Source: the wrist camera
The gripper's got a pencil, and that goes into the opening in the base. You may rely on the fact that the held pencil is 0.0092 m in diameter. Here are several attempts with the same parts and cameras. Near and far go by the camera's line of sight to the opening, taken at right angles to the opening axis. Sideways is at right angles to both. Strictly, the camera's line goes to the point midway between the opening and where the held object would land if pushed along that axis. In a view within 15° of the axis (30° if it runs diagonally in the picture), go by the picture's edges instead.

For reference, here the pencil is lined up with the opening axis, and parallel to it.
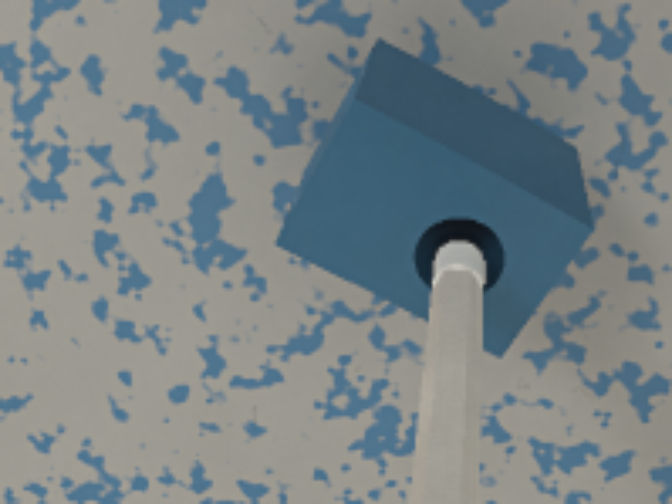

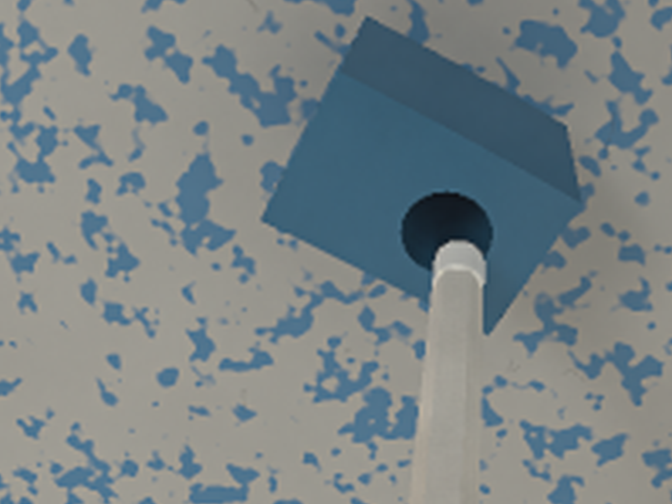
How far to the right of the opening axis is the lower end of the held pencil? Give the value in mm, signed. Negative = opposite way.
2.8
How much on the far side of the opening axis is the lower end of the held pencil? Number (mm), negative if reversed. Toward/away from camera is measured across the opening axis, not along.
4.7
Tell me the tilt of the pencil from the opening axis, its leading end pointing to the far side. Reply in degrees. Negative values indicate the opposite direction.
0
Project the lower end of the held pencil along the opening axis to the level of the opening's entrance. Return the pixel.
(459, 257)

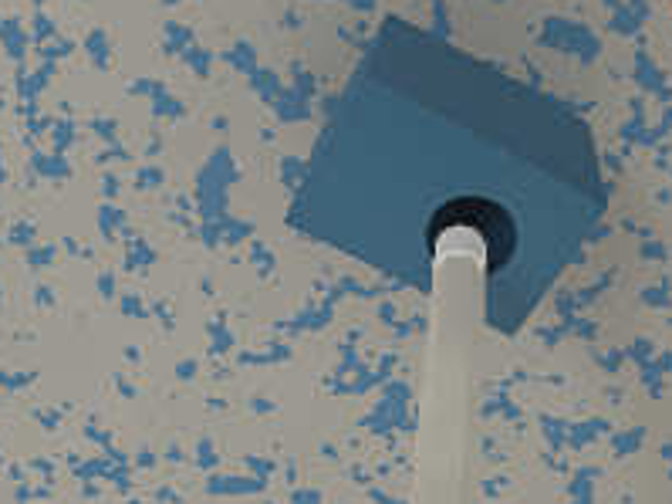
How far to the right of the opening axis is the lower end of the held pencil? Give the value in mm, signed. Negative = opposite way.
-1.9
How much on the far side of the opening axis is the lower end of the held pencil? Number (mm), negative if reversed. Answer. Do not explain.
1.5
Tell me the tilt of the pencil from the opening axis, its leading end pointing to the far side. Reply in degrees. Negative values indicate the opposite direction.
0
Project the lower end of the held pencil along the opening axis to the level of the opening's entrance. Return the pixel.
(461, 243)

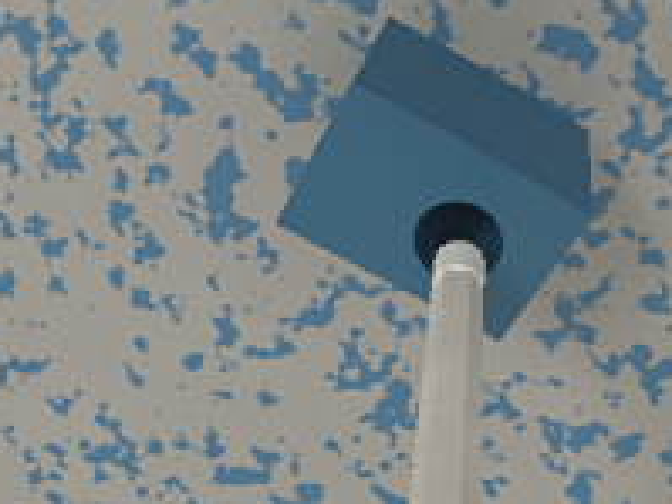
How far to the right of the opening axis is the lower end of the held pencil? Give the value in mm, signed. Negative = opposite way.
0.9
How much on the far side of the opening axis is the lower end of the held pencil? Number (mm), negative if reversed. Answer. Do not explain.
2.5
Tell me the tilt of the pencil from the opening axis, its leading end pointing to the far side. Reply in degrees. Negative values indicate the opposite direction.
3
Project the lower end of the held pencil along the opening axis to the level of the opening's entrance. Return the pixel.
(460, 254)

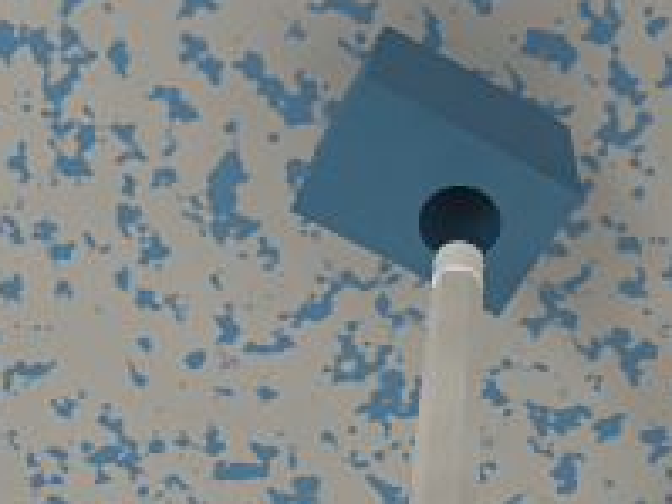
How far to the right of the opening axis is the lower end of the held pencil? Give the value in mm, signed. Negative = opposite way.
0.3
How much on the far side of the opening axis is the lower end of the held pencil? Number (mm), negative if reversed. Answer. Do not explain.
-1.6
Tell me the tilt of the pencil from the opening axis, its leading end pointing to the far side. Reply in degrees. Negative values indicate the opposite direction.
0
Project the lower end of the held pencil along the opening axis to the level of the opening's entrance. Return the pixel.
(461, 216)

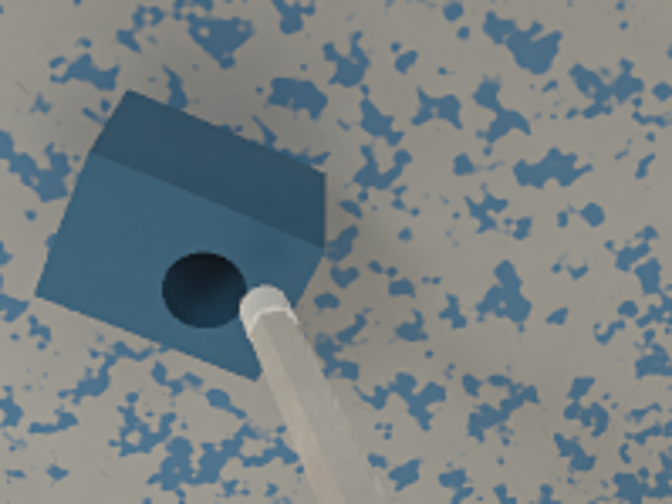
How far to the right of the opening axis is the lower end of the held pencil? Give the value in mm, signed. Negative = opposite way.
11.8
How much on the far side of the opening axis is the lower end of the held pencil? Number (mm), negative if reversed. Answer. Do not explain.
-4.3
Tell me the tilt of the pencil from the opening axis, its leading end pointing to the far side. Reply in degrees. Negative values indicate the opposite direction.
6
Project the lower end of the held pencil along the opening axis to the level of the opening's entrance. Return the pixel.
(265, 280)

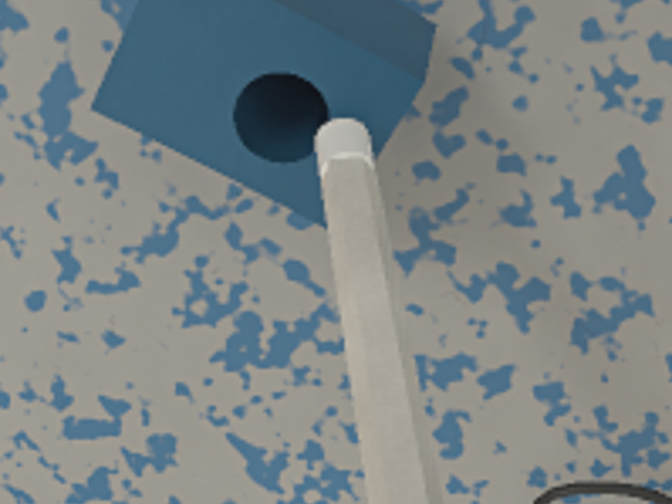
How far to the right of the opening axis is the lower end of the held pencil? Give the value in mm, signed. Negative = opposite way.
10.9
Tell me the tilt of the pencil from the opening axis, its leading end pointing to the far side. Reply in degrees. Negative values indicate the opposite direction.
-10
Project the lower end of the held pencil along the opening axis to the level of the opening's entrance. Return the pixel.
(343, 131)

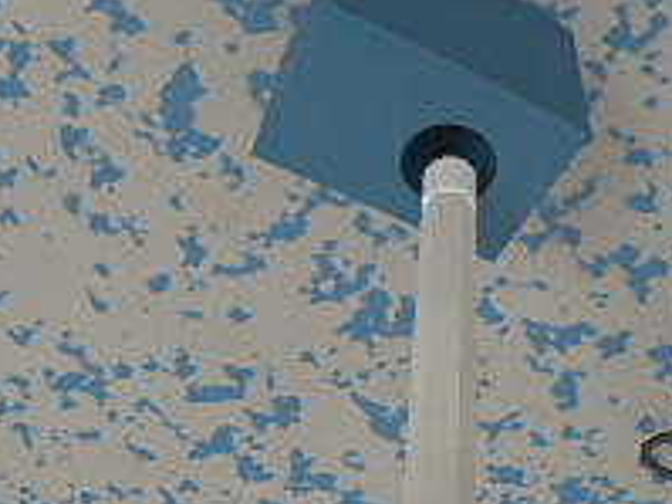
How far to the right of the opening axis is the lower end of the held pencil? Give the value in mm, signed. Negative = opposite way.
0.4
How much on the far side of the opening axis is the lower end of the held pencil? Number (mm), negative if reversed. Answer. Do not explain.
2.2
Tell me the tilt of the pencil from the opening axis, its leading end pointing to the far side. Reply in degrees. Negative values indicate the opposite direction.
0
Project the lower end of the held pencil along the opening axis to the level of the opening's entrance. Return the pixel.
(450, 175)
